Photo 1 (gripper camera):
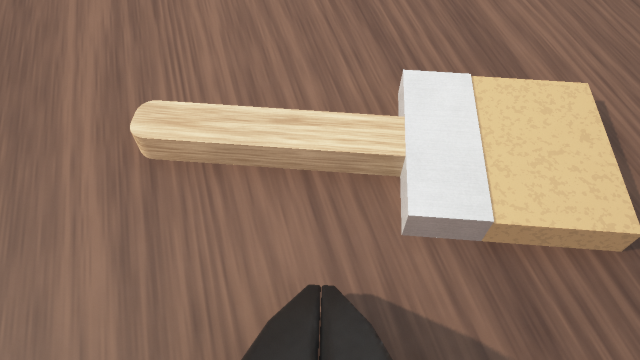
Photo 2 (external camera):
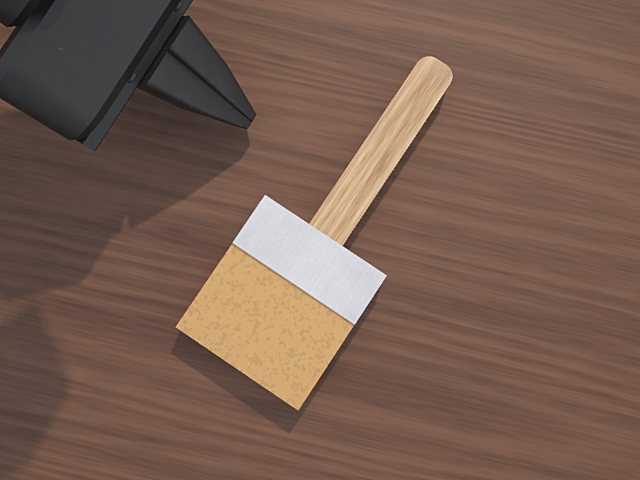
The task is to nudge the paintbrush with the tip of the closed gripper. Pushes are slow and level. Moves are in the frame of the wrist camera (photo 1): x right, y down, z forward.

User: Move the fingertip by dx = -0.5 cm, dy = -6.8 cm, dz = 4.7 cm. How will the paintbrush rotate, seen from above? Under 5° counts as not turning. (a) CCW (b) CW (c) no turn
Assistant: b

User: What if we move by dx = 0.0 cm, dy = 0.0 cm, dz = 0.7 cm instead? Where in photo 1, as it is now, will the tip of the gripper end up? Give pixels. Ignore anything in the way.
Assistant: [320, 293]
